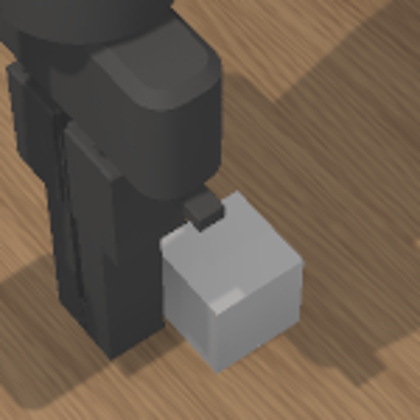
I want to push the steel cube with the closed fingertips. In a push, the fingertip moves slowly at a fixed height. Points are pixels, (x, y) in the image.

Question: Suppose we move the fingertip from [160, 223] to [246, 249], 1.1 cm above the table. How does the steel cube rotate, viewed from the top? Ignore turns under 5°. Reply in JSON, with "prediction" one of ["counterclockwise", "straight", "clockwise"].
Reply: {"prediction": "clockwise"}
